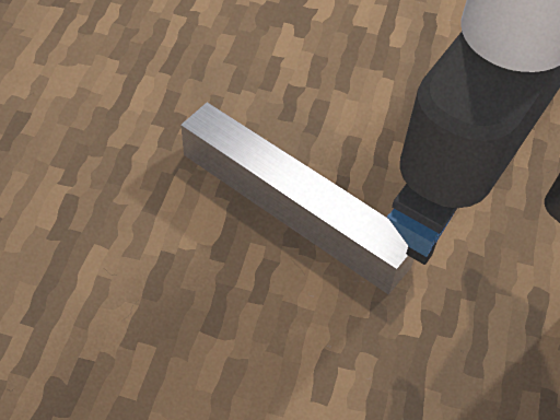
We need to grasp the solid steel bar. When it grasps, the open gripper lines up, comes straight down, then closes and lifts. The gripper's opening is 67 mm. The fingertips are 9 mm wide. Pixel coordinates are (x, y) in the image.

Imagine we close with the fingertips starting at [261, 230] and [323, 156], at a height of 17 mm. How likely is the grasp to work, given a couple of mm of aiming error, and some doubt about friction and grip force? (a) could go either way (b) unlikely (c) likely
c
